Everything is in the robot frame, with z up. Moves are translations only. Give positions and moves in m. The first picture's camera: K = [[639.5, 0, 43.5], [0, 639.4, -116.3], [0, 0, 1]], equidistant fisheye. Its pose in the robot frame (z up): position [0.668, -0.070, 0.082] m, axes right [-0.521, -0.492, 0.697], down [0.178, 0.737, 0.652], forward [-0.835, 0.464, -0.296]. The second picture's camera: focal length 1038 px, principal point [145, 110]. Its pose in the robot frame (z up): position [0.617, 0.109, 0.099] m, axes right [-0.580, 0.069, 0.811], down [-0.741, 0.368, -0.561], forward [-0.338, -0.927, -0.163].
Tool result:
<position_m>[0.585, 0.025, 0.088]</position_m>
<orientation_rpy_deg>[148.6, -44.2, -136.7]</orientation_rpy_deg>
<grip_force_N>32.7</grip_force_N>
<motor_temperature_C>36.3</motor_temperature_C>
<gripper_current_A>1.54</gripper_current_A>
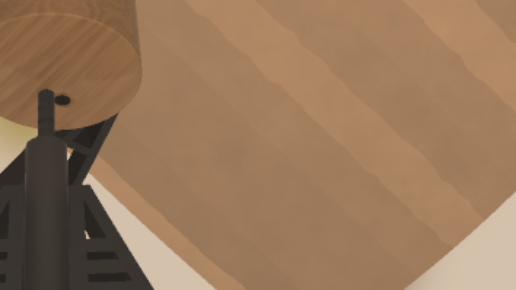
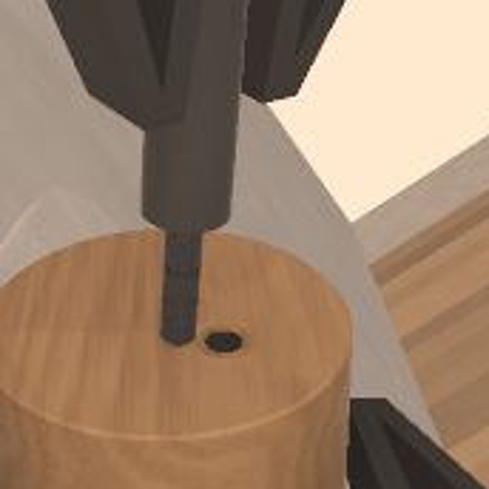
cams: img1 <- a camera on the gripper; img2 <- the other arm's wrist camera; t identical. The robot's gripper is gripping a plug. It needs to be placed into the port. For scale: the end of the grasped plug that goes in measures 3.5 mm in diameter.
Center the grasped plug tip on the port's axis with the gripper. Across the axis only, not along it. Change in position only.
[-0.002, 0.001, 0.004]
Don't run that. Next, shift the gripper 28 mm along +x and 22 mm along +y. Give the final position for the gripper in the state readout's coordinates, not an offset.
[0.613, 0.047, 0.088]
